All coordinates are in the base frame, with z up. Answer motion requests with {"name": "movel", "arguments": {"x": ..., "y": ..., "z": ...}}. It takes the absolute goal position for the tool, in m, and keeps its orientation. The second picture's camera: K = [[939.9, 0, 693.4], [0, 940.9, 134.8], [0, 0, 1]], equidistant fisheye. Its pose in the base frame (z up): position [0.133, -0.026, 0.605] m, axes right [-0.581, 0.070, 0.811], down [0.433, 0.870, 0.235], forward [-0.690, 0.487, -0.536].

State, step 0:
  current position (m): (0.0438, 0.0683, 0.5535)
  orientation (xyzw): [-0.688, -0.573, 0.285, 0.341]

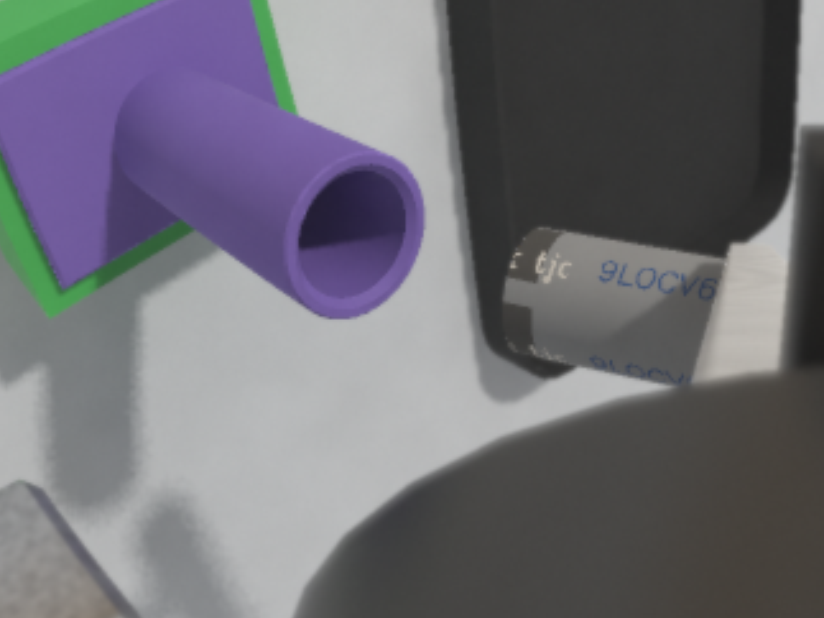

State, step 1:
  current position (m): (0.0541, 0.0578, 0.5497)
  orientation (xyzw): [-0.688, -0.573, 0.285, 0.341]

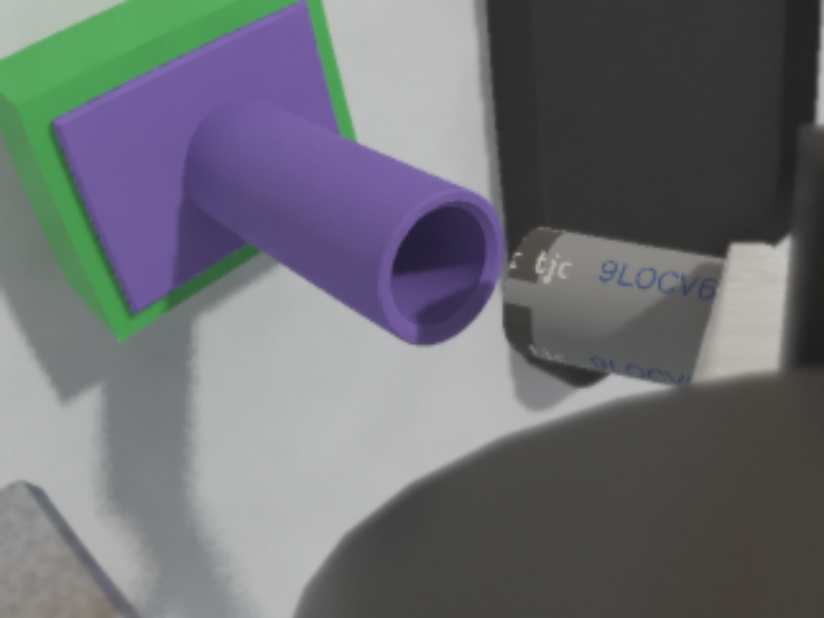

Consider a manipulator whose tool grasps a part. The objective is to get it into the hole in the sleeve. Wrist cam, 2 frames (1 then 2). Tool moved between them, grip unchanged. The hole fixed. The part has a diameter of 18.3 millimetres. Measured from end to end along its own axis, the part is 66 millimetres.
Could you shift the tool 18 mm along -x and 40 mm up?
{"name": "movel", "arguments": {"x": 0.0361, "y": 0.0578, "z": 0.5897}}
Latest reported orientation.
[-0.688, -0.573, 0.285, 0.341]
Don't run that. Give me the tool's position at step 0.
(0.0438, 0.0683, 0.5535)
